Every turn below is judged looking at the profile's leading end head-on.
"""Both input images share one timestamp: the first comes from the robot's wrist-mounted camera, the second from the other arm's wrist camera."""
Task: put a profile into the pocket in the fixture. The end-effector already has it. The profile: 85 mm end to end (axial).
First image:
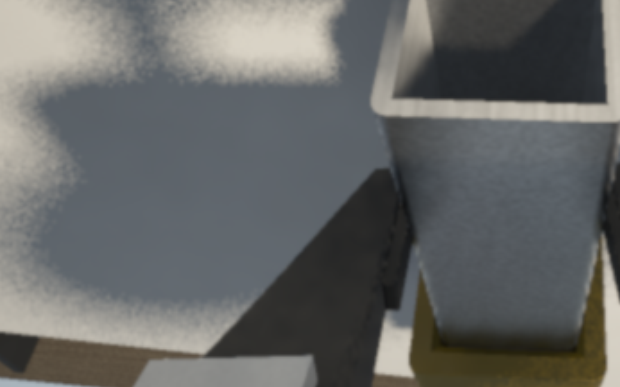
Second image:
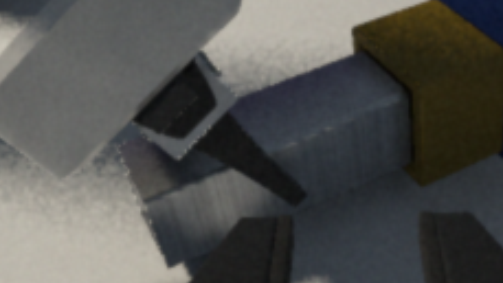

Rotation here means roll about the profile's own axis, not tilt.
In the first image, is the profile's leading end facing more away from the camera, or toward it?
Away
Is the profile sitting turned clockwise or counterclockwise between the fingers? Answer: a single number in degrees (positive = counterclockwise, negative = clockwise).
4
